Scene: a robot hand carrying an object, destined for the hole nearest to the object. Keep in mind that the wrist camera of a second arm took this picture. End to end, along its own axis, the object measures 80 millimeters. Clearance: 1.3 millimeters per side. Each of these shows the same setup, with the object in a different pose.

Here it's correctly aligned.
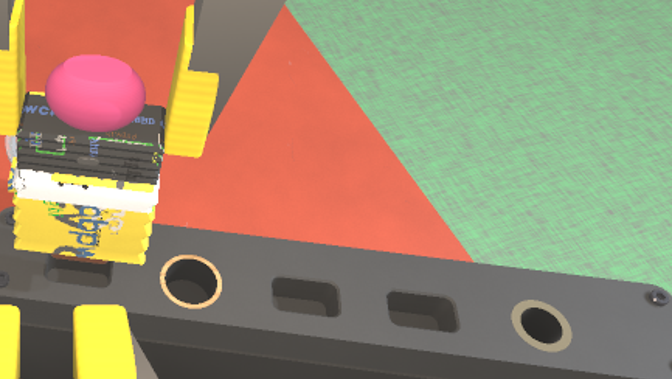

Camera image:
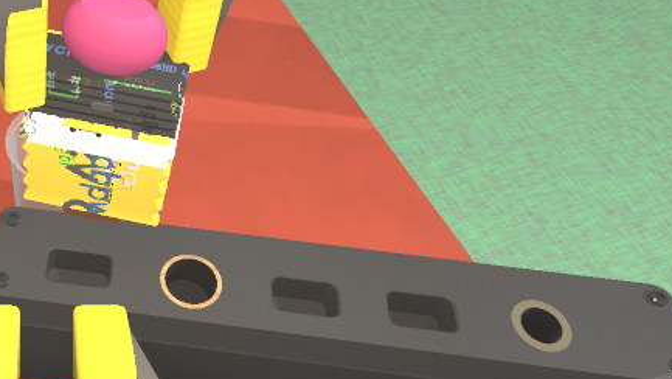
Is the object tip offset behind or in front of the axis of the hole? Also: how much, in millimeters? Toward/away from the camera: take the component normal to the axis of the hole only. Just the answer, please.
4.5 mm behind

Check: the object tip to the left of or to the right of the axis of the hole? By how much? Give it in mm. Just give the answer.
2.9 mm right
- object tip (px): (94, 206)
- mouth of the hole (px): (78, 266)
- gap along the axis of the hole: 28.3 mm

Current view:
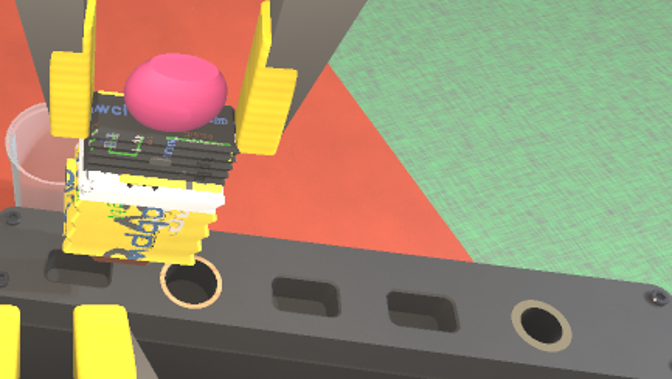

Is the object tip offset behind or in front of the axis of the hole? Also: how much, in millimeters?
0.8 mm in front

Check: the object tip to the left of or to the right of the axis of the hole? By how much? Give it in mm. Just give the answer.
12.4 mm right
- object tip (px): (120, 250)
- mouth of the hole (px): (78, 266)
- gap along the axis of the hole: 14.2 mm

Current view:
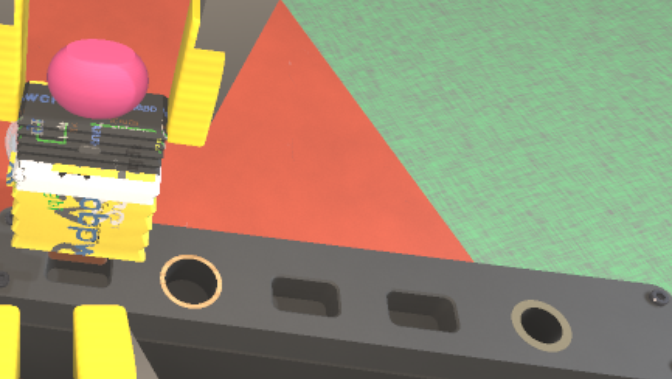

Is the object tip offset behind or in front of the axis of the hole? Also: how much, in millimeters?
2.7 mm in front

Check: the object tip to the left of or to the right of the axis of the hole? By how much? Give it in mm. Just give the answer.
0.7 mm left
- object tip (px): (77, 249)
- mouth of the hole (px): (78, 266)
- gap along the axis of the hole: 14.7 mm

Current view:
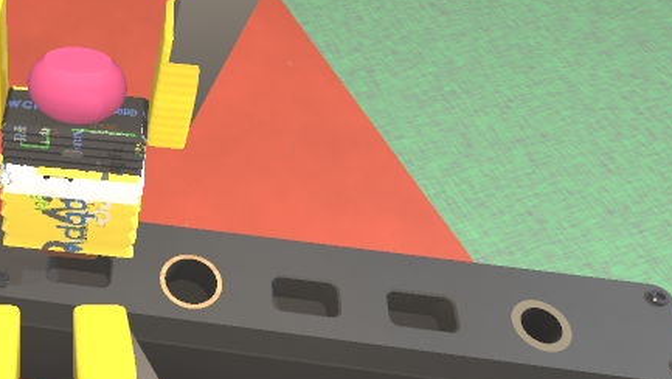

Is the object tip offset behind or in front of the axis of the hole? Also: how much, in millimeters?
1.5 mm behind

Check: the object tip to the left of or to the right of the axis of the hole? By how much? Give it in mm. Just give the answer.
3.4 mm left
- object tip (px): (69, 245)
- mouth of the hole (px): (78, 266)
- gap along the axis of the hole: 10.3 mm

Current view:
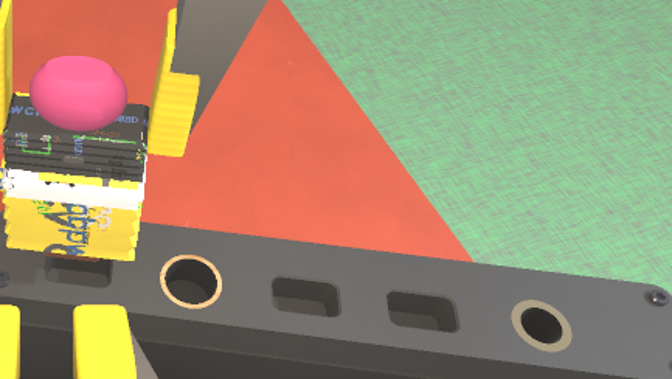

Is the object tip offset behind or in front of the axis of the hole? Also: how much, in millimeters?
2.5 mm behind

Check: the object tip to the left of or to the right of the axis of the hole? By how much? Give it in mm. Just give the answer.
2.4 mm left
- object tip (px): (72, 246)
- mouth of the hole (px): (78, 266)
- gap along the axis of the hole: 7.8 mm

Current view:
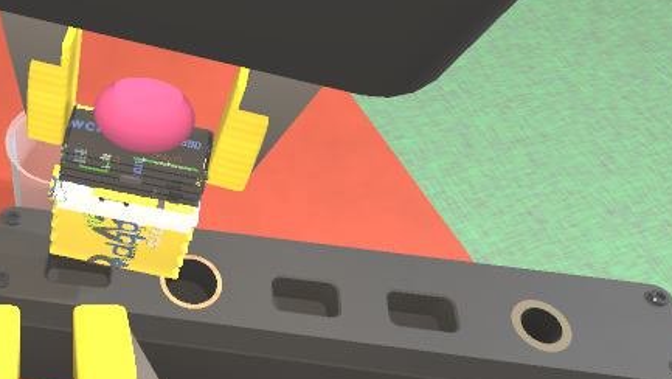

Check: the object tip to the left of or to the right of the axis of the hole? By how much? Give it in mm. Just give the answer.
10.9 mm right
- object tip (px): (114, 254)
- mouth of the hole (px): (78, 266)
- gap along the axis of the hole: 8.8 mm

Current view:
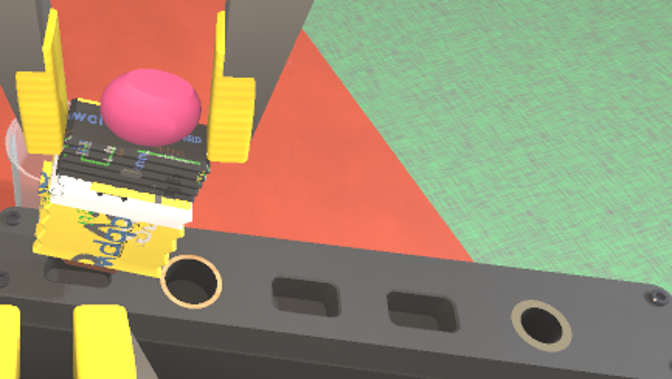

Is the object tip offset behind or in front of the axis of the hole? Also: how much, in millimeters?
1.8 mm in front

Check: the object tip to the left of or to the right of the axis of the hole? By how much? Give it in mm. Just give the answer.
3.8 mm right
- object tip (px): (91, 256)
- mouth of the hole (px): (78, 266)
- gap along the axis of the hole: 10.3 mm
